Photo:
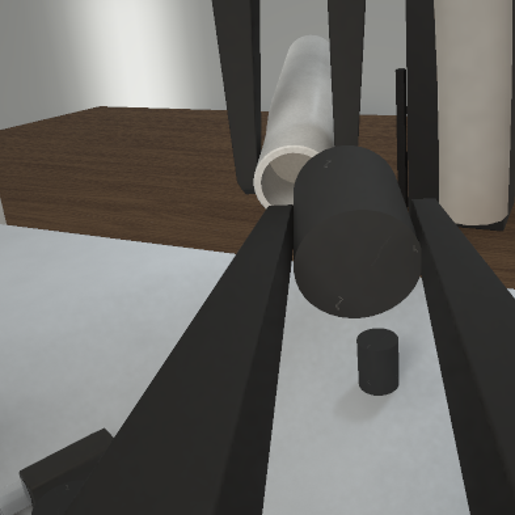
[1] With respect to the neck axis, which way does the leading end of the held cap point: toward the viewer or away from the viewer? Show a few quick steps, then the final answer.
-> Leading end at (345, 193)
20 mm back along its center line: (354, 239)
If it were straight, that would be at (348, 235)
The difference has a component of 4.0 px away from the viewer
At about 4.47 px/mm, that's 4.0 / 4.47 = 0.9 mm
Its rear end leans asin(0.9 / 20) = 3° that way, so its leading end points toward the viewer
Answer: Toward
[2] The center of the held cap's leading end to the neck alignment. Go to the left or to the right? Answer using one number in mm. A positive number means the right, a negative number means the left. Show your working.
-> Leading end at (345, 193), neck at (295, 184)
Gap along the axis ≈ 3.5 mm
Pushed straight on, it lands at (345, 187)
Its miss has a component of 50.5 px to the right
Scale that way ≈ 4.32 px/mm
Offset = 50.5 / 4.32 = 11.7 mm
Answer: -11.7
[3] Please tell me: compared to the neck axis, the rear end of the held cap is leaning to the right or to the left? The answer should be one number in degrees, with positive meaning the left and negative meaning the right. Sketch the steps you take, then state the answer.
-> Leading end at (345, 193)
20 mm back along its center line: (354, 239)
If it were straight, that would be at (348, 235)
The difference has a component of 5.9 px to the right
At about 5.07 px/mm, that's 5.9 / 5.07 = 1.2 mm
Its rear end leans asin(1.2 / 20) = 3° that way, so its leading end points to the left
Answer: -3
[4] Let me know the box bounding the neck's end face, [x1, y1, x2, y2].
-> [253, 145, 336, 221]
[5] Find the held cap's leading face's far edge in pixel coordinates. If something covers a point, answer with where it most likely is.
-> (343, 238)
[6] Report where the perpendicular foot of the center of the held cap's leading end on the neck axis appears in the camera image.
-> (294, 190)
